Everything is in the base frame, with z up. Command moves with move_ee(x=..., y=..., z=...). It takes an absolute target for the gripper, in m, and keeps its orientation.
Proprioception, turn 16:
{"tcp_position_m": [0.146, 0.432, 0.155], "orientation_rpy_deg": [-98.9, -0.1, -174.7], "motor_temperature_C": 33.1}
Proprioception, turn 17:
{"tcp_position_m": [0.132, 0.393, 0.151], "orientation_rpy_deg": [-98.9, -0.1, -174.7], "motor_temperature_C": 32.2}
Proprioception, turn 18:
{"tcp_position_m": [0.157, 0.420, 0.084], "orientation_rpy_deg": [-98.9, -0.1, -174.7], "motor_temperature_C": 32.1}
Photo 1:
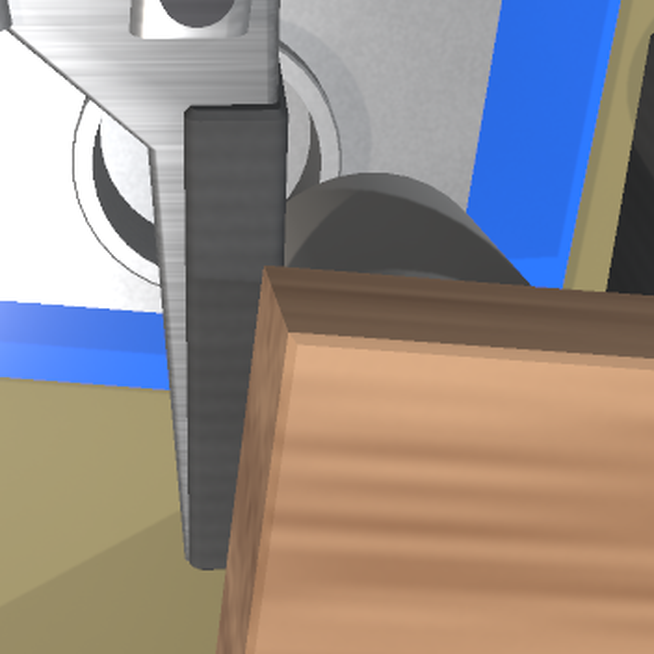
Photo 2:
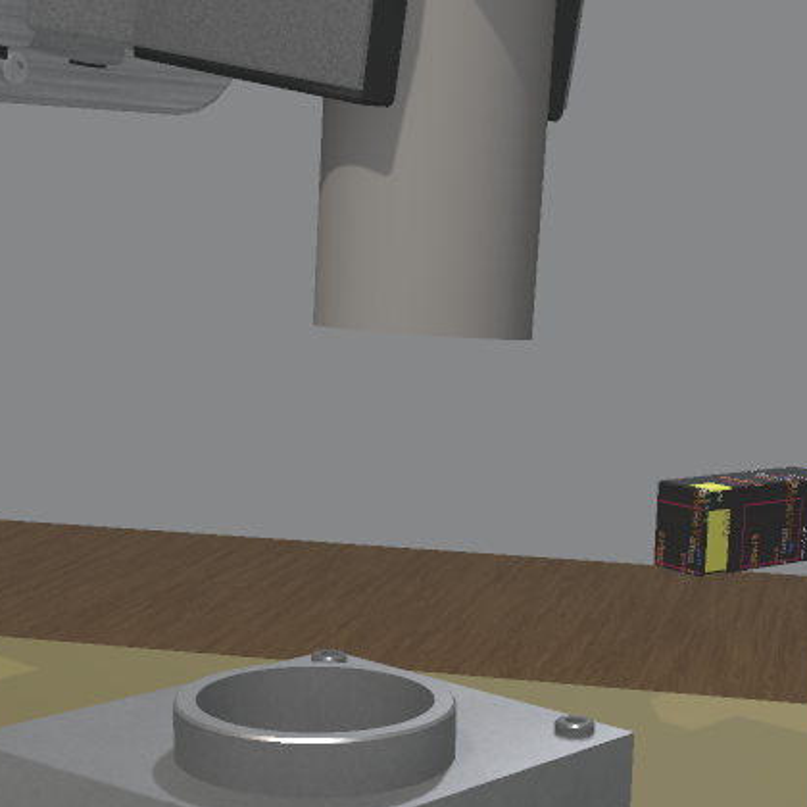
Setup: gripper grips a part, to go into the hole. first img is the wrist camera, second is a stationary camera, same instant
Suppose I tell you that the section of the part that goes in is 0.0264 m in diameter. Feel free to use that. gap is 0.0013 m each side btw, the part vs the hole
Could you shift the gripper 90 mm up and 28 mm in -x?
move_ee(x=0.129, y=0.420, z=0.174)
